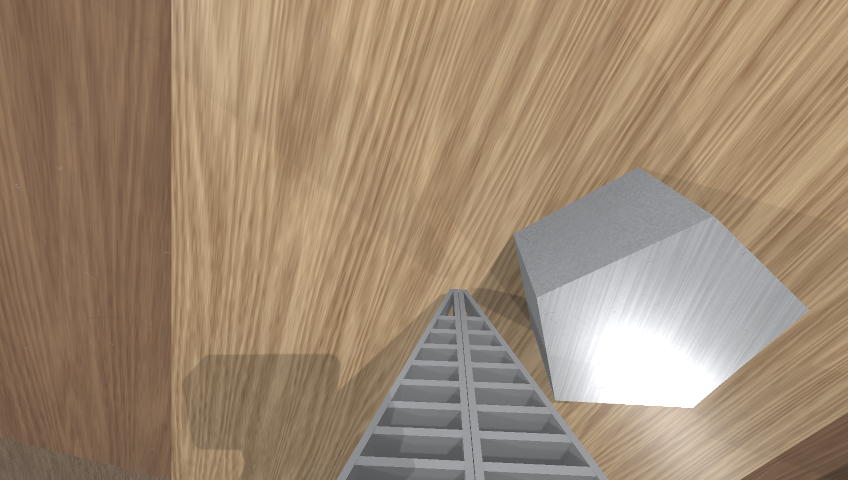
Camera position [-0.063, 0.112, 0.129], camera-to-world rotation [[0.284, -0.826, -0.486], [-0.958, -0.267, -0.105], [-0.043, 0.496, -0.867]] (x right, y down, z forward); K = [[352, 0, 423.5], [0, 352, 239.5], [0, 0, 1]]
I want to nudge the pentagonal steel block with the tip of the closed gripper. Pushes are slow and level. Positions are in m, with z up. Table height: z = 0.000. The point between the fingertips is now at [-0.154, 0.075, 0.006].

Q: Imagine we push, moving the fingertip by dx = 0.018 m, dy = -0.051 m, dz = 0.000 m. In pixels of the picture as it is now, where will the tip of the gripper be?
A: [584, 293]

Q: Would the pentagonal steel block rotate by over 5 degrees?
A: Yes.

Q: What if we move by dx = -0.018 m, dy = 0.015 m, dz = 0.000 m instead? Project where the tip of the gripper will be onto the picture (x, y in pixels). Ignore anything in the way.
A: [414, 316]
